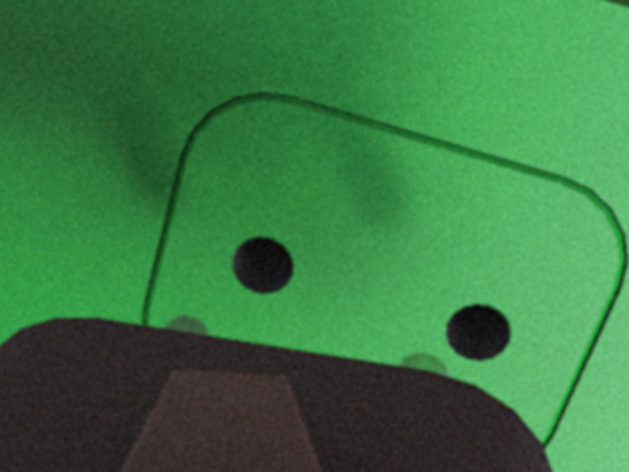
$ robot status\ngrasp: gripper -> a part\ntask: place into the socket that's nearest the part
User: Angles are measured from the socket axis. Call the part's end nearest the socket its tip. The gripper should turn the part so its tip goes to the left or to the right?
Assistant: So the tip goes to the left.
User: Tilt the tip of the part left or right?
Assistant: Left
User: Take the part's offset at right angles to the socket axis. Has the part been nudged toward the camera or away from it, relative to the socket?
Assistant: Away from it
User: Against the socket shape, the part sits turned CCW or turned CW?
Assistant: CCW
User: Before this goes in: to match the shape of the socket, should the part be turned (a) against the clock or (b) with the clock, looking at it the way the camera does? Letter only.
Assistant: b
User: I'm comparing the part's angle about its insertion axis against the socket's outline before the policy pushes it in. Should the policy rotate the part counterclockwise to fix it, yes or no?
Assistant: No.
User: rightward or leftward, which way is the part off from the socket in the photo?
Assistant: leftward
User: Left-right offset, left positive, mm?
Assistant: 3.8 mm
